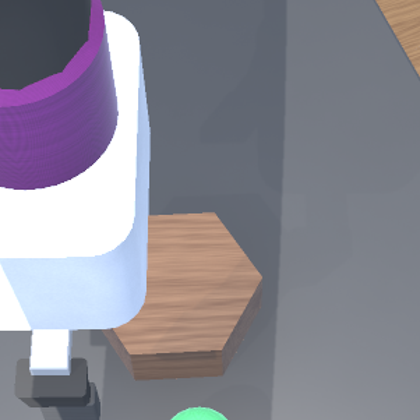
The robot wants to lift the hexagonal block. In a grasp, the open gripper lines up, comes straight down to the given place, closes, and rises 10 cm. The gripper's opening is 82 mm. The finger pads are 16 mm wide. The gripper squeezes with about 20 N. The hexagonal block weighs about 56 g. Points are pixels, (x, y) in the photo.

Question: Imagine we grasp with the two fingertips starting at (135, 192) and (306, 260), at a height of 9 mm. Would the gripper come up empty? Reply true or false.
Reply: true
